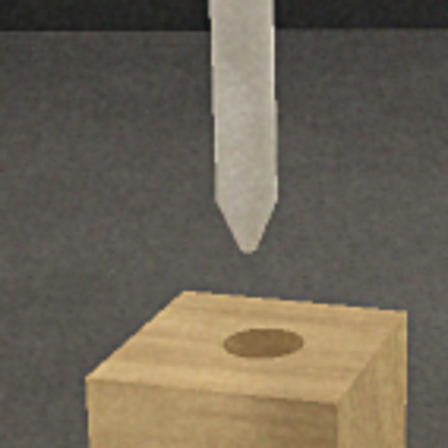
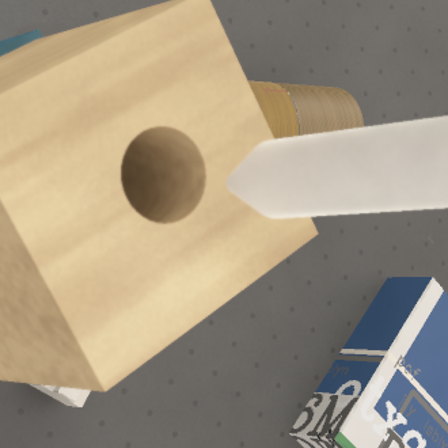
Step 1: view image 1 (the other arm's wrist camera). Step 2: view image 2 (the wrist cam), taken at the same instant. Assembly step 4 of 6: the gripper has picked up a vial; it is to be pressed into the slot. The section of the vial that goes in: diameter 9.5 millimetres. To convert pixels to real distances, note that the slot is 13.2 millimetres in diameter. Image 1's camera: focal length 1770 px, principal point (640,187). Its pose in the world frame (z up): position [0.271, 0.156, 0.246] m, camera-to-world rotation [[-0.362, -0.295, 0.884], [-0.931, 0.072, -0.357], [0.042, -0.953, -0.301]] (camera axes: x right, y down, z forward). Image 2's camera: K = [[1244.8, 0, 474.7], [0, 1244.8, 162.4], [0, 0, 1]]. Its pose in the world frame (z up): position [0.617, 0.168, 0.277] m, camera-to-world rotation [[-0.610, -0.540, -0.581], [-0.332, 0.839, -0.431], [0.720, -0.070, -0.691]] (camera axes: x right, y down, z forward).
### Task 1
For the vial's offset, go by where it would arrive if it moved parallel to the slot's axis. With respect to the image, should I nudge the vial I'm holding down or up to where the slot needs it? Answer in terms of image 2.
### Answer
up

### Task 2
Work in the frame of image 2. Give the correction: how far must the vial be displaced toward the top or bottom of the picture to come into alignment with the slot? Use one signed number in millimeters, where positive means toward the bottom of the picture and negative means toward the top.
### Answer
-2.0 mm

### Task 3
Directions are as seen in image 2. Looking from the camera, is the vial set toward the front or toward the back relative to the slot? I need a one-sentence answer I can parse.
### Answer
It is set toward the front.
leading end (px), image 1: (248,249)
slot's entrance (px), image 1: (263,343)
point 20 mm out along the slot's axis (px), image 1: (260,229)
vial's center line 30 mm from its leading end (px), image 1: (243,69)
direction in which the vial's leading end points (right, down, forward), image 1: [-0.04, 0.95, 0.30]
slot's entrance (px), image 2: (164,174)
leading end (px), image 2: (234,183)
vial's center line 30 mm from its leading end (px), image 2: (396,167)
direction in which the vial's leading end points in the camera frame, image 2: [-0.72, 0.07, 0.69]
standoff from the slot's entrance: 16.9 mm
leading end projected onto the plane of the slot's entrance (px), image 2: (160,190)
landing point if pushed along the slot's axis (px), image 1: (250,345)

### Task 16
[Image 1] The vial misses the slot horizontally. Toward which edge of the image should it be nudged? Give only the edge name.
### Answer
right

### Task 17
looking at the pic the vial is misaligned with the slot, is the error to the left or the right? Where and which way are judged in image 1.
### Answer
to the left
